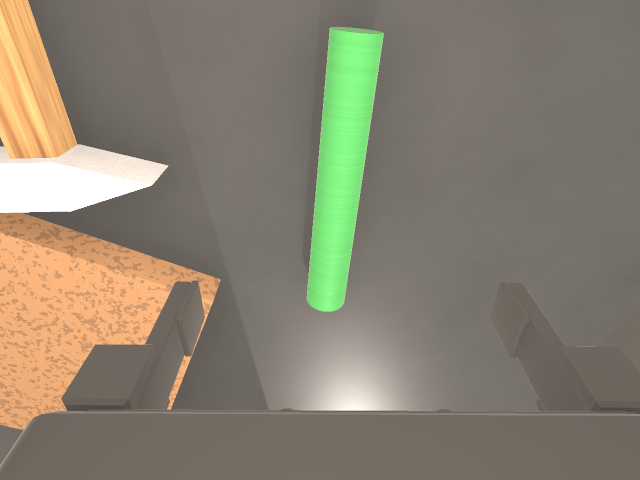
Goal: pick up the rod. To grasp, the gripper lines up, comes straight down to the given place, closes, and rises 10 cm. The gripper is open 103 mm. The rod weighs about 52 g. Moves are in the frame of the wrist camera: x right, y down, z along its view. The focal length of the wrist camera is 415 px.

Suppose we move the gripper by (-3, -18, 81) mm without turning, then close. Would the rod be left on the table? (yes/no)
no

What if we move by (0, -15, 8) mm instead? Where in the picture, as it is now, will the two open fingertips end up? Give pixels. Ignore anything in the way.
(208, 256) and (485, 257)

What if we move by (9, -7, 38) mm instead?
(245, 271) and (477, 272)

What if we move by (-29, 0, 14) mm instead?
(137, 293) and (404, 294)

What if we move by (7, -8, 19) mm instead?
(233, 271) and (492, 273)

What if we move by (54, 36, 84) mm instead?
(341, 341) and (527, 342)

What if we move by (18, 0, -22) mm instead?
(240, 309) and (585, 310)

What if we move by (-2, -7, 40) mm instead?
(223, 270) and (453, 271)

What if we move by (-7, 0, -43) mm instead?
(124, 323) and (539, 325)
